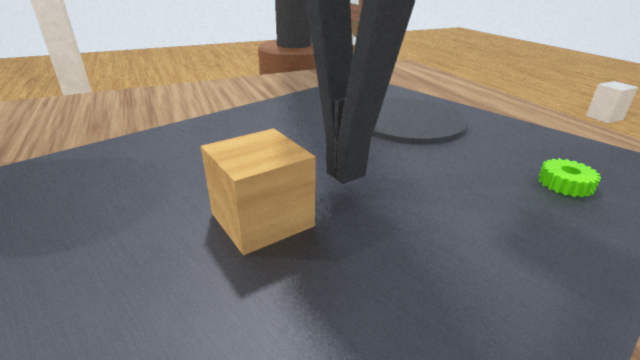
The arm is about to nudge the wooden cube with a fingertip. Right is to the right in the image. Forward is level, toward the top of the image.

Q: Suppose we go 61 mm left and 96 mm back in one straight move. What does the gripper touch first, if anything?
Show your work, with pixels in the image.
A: Path of the gripper's tip: [345, 174] to [175, 319]
Height above the table: 9 mm to 9 mm
After 28 mm, a finger hits the wooden cube at [291, 141].
Answer: The wooden cube
